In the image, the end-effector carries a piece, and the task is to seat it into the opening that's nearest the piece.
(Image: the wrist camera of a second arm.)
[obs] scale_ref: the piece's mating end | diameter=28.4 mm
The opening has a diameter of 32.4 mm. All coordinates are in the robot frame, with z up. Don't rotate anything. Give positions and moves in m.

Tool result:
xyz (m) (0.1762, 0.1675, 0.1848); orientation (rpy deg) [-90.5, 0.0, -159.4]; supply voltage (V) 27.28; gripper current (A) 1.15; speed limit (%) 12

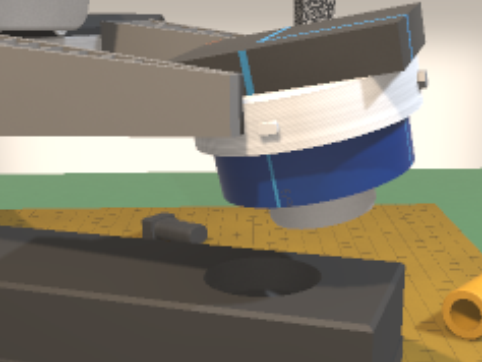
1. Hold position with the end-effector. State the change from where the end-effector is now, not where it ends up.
(0.0000, 0.0000, 0.0000)
